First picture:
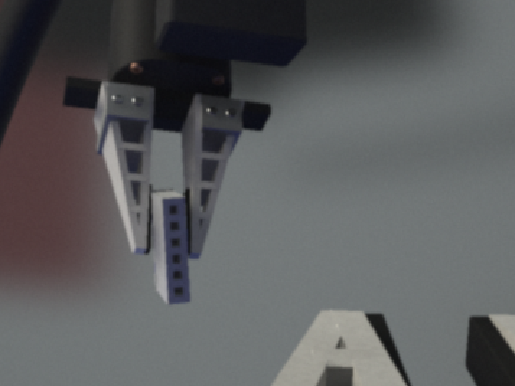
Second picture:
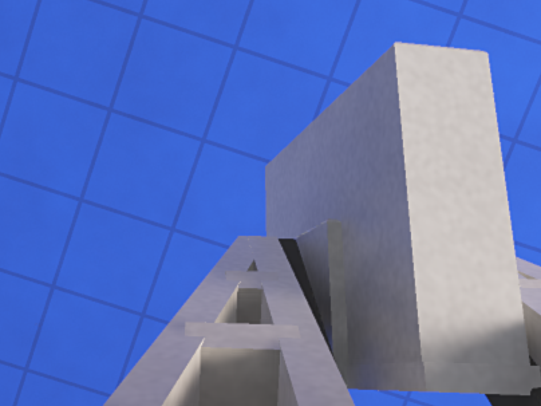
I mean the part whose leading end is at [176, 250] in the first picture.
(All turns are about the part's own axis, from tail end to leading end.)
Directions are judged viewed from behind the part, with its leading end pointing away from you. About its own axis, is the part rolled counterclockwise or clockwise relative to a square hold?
Clockwise
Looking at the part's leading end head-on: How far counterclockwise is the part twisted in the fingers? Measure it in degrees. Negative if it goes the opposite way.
10
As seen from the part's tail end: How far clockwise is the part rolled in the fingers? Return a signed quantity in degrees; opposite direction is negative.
10
